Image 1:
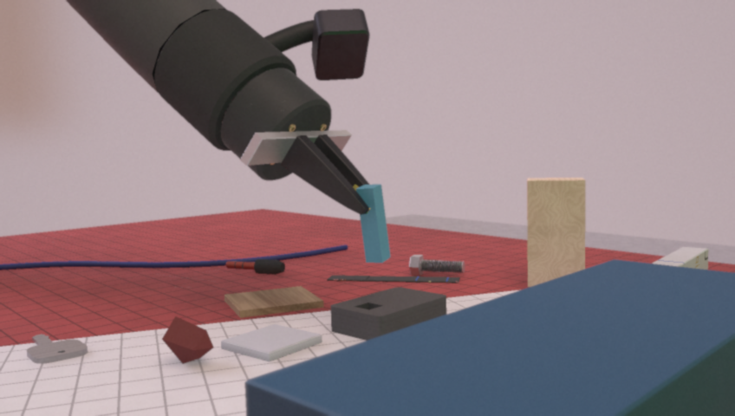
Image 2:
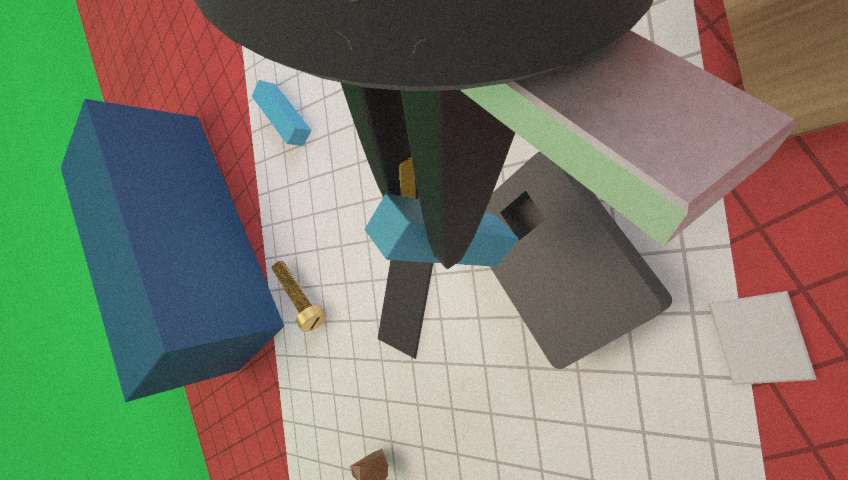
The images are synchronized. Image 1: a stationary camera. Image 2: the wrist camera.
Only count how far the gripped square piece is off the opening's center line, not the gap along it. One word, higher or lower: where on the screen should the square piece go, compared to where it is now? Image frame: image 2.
higher

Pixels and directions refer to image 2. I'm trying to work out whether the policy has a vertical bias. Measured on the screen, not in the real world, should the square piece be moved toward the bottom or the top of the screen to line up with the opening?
Top

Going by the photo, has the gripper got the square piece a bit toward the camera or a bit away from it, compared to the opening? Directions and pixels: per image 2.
A bit toward the camera, 4 mm.

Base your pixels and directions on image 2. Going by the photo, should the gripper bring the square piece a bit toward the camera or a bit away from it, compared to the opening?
A bit away from the camera, 4 mm.

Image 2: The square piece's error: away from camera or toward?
Toward the camera.

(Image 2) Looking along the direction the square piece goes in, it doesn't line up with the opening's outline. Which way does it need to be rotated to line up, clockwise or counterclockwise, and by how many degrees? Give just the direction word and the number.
clockwise 15

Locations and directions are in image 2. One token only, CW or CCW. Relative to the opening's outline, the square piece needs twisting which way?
CW

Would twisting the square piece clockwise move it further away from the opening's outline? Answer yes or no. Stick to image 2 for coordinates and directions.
No

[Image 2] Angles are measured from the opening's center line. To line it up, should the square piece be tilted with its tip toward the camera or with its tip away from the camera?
Tilt it 4° with its tip away from the camera.

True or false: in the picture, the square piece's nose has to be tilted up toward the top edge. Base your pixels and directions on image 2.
True

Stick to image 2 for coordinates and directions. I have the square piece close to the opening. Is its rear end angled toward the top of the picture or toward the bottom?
Top

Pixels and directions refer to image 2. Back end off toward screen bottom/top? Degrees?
Toward screen top, 7°
